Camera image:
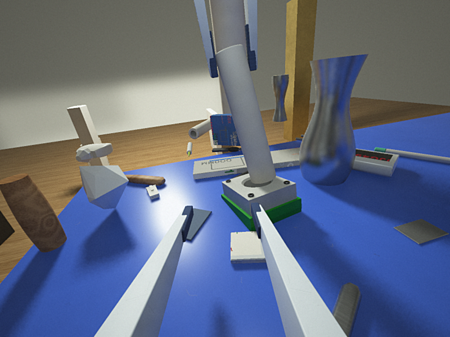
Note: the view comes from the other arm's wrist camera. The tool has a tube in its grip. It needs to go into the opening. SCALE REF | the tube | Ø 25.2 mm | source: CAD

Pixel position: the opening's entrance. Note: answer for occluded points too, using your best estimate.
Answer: (256, 181)
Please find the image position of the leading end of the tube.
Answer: (263, 177)
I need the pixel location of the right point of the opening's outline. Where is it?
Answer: (270, 179)
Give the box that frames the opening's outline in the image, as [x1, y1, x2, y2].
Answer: [243, 176, 270, 186]
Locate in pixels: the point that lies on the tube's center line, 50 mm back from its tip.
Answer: (250, 129)
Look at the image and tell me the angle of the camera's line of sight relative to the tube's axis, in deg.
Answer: 67°
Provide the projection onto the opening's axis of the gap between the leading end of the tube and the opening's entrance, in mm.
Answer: 1.9 mm
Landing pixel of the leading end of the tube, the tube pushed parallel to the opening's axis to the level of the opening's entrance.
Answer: (263, 179)
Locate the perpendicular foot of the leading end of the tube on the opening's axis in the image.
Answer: (256, 179)
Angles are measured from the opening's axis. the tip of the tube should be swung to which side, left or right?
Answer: left
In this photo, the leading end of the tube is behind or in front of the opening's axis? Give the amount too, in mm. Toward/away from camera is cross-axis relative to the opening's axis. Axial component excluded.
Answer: Hard to tell from this view: somewhere between 5.0 mm in front and 7.0 mm behind. I'd look again from closer, or from another side.
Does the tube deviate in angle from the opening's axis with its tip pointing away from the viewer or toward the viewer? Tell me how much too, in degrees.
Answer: away, 2°
